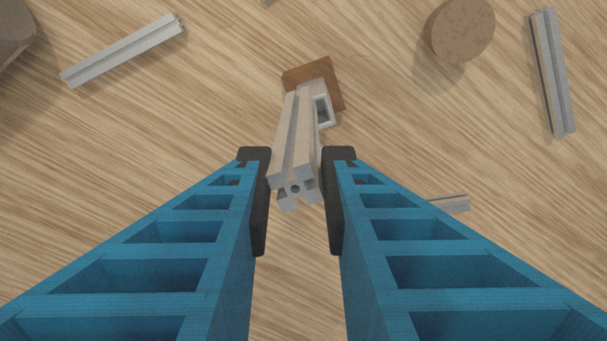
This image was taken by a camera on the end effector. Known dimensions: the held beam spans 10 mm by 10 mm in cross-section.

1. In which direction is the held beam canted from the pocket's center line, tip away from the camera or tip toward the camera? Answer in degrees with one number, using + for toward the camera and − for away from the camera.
-1
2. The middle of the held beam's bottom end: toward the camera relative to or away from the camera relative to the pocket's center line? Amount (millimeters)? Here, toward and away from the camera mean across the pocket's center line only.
toward, 8.1 mm
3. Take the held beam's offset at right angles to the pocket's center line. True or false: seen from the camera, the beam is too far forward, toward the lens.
True
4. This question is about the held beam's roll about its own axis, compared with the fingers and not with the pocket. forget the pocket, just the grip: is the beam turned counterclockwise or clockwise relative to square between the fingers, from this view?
counterclockwise
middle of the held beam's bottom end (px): (301, 99)
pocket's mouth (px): (315, 114)
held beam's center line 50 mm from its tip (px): (298, 143)
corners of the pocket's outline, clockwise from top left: (300, 107), (322, 99), (330, 121), (308, 128)
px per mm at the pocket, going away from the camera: 2.1
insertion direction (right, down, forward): [0.01, -0.46, 0.89]
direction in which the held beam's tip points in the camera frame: [0.01, -0.45, 0.89]
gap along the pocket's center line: 4.9 mm
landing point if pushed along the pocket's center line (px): (302, 96)
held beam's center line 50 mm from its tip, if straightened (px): (298, 145)
